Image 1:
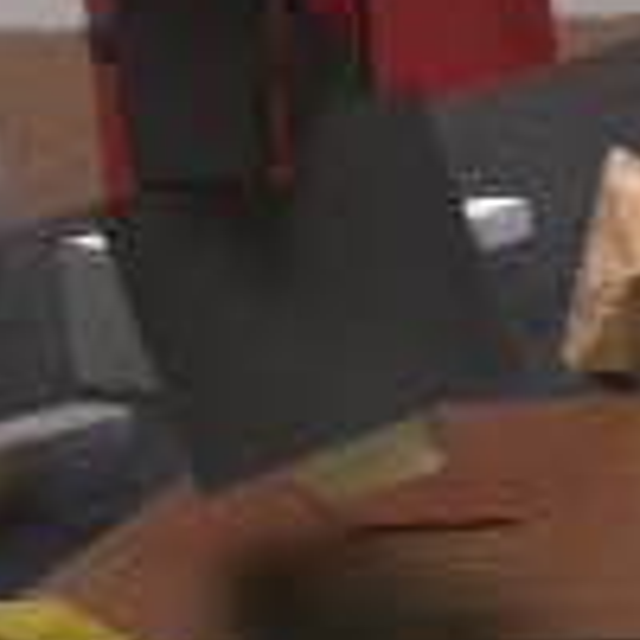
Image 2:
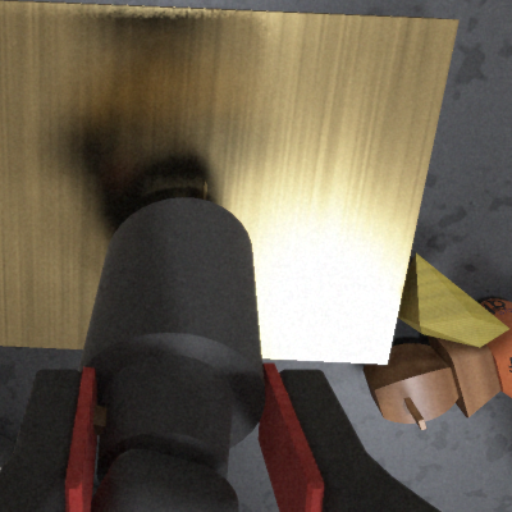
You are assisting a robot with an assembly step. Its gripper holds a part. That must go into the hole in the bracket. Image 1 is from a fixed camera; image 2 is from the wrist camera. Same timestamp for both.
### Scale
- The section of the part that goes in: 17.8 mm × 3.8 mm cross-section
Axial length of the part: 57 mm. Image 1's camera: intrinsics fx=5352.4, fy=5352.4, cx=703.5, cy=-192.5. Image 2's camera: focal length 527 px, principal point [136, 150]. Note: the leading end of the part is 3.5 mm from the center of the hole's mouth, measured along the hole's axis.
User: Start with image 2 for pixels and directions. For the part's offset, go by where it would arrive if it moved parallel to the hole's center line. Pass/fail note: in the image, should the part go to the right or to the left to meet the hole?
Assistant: To the right
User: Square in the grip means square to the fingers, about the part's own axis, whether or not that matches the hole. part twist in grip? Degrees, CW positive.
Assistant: +17.0°
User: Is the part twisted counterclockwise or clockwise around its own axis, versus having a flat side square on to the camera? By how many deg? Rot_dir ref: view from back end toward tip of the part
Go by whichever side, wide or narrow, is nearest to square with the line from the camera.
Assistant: 16.2 degrees clockwise
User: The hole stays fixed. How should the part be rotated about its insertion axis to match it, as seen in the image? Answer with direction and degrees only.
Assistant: counterclockwise 16.0 degrees
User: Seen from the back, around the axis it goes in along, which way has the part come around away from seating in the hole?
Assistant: Clockwise
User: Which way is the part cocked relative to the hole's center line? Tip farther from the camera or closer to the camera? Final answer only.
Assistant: closer
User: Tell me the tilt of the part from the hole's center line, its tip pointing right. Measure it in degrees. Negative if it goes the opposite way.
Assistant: +8.6
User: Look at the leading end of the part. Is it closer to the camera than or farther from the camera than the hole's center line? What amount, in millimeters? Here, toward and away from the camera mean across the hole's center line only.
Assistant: 5.0 mm farther
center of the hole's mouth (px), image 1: [433, 527]
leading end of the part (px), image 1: [383, 487]
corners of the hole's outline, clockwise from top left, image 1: [339, 537], [352, 526], [526, 517], [514, 528]
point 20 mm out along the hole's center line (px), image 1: [411, 331]
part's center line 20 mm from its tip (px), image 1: [313, 302]
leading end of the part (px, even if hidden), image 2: [178, 246]
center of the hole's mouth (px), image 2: [194, 216]
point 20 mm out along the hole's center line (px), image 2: [203, 259]
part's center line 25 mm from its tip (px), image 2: [170, 342]
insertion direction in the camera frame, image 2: [0.02, -0.29, 0.96]
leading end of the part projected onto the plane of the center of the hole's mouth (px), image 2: [177, 239]
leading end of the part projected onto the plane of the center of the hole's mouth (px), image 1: [387, 521]
